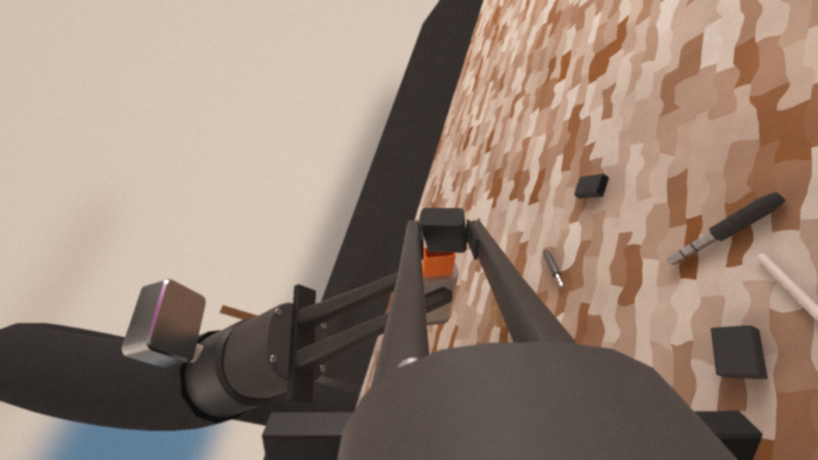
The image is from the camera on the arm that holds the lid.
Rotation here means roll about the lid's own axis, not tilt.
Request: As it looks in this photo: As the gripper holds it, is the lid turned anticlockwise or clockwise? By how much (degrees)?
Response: 9 degrees clockwise
